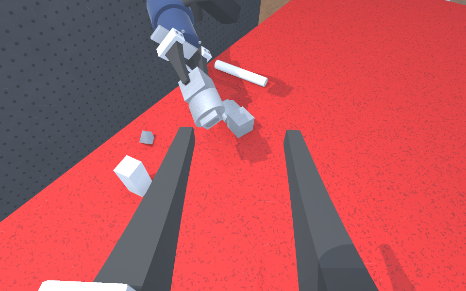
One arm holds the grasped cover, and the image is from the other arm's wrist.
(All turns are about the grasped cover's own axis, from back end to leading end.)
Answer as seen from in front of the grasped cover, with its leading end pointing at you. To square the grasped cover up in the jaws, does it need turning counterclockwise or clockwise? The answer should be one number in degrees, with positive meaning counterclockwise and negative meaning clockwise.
+11
